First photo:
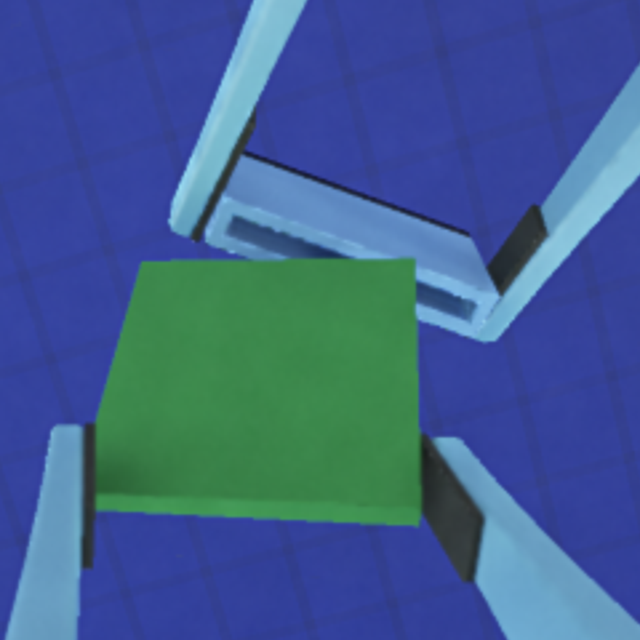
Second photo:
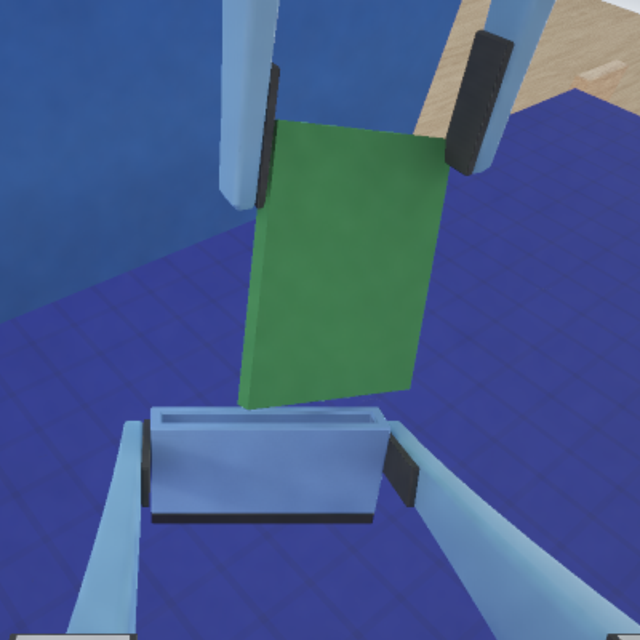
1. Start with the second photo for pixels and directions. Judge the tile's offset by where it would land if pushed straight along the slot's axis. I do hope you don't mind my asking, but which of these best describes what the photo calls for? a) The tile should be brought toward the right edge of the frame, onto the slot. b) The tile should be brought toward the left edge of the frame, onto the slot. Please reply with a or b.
b
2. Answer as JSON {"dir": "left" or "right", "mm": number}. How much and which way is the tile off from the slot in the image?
{"dir": "right", "mm": 15.1}
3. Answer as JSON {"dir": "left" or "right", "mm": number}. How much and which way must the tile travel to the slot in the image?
{"dir": "left", "mm": 15.1}
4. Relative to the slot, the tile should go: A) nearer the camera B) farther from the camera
A
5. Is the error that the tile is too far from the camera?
Yes
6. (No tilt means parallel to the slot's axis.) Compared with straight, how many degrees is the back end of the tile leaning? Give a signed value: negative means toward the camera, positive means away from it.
+12°
